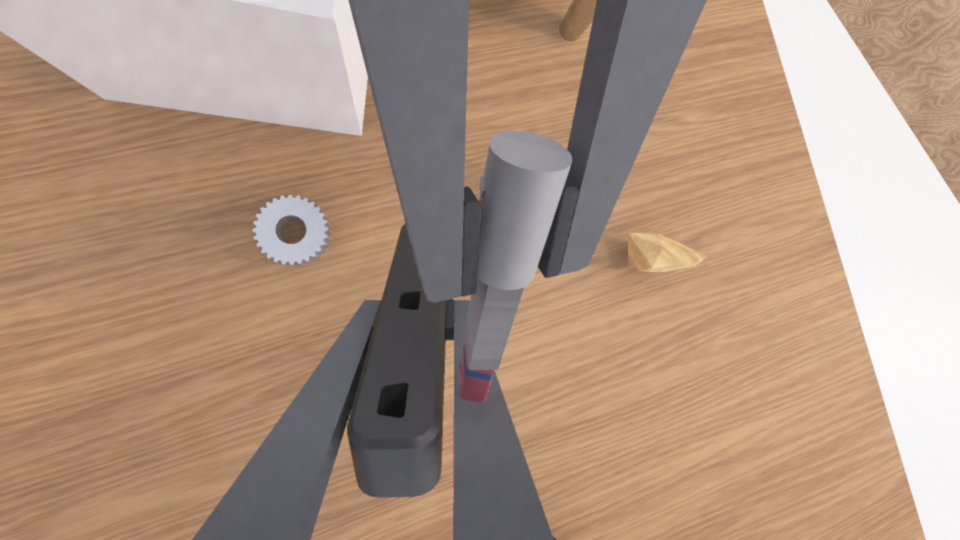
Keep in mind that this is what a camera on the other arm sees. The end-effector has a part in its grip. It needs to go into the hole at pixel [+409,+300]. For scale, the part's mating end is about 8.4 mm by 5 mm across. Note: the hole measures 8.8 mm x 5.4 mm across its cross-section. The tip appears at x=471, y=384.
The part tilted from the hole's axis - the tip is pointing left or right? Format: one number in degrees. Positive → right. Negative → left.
-6

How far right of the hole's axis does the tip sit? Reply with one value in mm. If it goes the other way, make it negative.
14

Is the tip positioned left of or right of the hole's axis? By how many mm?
Right, 14 mm

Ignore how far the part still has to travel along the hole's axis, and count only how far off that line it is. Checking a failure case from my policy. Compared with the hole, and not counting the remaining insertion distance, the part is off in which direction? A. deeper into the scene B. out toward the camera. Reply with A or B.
B

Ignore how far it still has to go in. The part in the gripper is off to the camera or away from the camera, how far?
To the camera, 32 mm.

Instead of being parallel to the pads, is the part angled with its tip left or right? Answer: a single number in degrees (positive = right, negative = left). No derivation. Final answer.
-6

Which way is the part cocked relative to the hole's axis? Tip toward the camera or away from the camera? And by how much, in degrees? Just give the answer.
Away, 11 degrees

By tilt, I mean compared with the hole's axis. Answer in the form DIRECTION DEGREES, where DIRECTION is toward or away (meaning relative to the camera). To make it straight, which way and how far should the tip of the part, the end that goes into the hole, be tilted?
toward 11

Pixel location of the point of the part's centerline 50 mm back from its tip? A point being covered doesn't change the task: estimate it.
x=529, y=155

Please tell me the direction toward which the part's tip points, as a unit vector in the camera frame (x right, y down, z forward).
[-0.14, 0.75, 0.64]

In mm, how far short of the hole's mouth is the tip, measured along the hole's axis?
1 mm

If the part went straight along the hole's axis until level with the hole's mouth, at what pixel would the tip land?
x=471, y=388
